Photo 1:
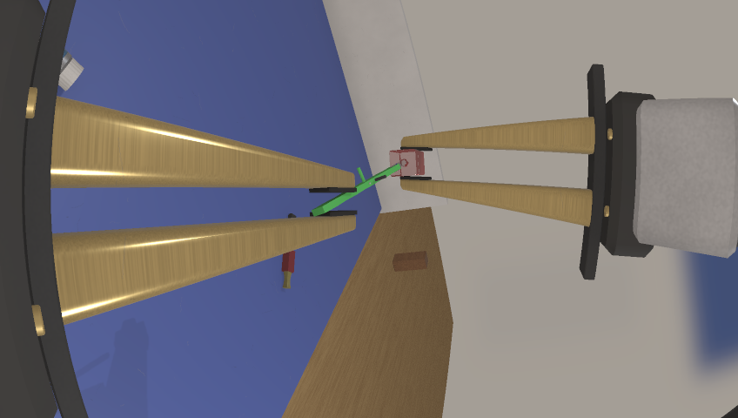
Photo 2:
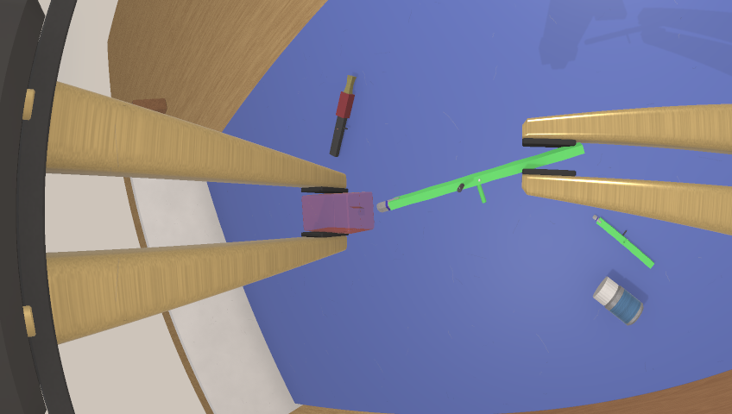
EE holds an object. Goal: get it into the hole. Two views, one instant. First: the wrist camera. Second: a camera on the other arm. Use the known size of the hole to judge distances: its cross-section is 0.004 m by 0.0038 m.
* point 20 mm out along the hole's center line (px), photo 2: (410, 212)
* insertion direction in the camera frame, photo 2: [-0.76, 0.01, 0.65]
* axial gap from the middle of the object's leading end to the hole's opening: 7.9 mm
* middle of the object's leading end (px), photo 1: (399, 165)

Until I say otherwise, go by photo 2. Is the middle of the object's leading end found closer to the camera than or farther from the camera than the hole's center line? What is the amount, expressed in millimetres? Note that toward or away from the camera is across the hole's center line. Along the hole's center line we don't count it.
closer, 0.5 mm

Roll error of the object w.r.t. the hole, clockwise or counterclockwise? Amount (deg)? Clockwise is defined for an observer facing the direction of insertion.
Can't tell exactly from this view: probably between 7.0 degrees counterclockwise and 44.0 degrees counterclockwise. I'd look again from closer, or from another side.
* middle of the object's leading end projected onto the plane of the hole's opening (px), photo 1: (403, 165)
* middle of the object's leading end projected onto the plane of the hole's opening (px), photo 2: (360, 208)

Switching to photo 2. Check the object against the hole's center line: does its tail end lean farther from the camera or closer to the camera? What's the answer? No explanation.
farther
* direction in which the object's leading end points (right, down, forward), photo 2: [-0.84, 0.25, 0.49]
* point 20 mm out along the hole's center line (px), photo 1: (391, 161)
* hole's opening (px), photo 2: (361, 212)

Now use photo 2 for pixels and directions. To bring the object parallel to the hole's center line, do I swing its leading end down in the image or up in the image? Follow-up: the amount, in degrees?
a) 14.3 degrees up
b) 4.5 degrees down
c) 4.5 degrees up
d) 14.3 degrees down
a

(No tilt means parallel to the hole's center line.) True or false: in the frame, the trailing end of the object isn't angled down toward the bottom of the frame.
True
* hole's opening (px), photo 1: (402, 162)
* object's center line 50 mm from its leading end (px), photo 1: (344, 196)
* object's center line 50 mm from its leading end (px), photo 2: (528, 163)
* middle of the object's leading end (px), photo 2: (378, 207)

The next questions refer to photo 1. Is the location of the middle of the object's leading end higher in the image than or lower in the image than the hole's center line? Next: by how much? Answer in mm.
lower, 1.4 mm

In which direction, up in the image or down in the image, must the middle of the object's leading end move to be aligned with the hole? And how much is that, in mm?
up, 1.4 mm
